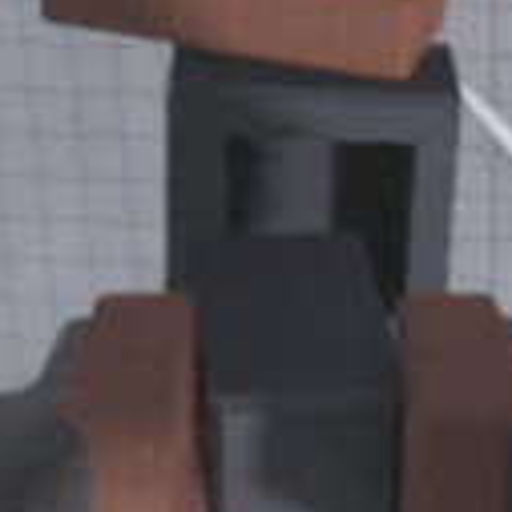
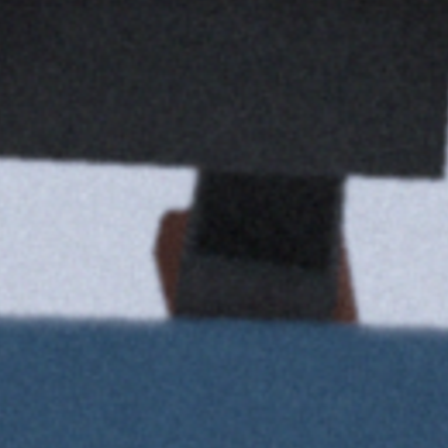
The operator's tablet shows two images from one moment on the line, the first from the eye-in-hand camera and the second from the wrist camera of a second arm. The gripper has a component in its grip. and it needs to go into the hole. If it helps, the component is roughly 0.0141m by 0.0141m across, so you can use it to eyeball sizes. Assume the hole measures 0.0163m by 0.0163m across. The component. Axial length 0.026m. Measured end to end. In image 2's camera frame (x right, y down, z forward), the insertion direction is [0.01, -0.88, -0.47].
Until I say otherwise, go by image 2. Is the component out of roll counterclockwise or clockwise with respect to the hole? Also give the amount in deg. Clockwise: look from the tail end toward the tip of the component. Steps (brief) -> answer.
Across its tip, its midline runs from (201, 201) to (333, 222)
Matched to the hole, that would run from (201, 203) to (333, 219)
So it's rolled about 2° counterclockwise
Answer: counterclockwise, 2 deg
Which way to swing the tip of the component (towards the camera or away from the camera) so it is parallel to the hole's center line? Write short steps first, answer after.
Tip at (267, 211)
10 mm back along its center line: (255, 286)
If it were straight, that would be at (265, 296)
The difference has a component of 8.4 px away from the camera
At about 7.44 px/mm, that's 8.4 / 7.44 = 1.1 mm
Its tail end leans asin(1.1 / 10) = 6° that way, so its tip points towards the camera
Answer: away
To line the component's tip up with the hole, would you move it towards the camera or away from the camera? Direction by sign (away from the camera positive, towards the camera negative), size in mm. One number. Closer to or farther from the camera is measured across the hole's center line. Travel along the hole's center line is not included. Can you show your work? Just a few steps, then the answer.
Image 2: tip at (267, 211), hole at (299, 86)
Image 1: tip at (272, 304), hole at (317, 228)
Let g be the gap along the axis, d the offset away from image 2's camera, and s the offset to the right in image 2
s ≈ -2.5 mm
In image 2 it looks 11.3 mm out along the axis: 0.81 g - 0.58 d - 0.01 s = 11.3
In image 1 it looks -3.9 mm across the axis (right is positive): 1.0 d + 0.09 s = -3.9
Solving: g = 11.3 mm, d = -3.7 mm
Answer: +3.7
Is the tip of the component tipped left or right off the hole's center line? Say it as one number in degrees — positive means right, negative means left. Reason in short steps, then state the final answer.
Tip at (267, 211)
10 mm back along its center line: (255, 286)
If it were straight, that would be at (265, 296)
The difference has a component of 10.1 px left
At about 10.74 px/mm, that's 10.1 / 10.74 = 0.9 mm
Its tail end leans asin(0.9 / 10) = 5° that way, so its tip points right
Answer: +5
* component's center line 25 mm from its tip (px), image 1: (307, 474)
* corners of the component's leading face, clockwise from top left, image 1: (197, 242), (346, 235), (344, 363), (200, 371)
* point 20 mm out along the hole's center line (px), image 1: (320, 322)
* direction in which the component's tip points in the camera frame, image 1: [-0.11, -0.53, 0.84]
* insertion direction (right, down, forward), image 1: [0.00, -0.44, 0.90]
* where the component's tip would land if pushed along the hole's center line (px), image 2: (270, 110)
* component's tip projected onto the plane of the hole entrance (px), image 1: (273, 253)
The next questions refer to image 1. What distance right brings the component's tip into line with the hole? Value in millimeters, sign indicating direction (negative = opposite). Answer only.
+3.8
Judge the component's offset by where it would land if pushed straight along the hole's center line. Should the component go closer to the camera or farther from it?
Closer
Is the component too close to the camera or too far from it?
Too far
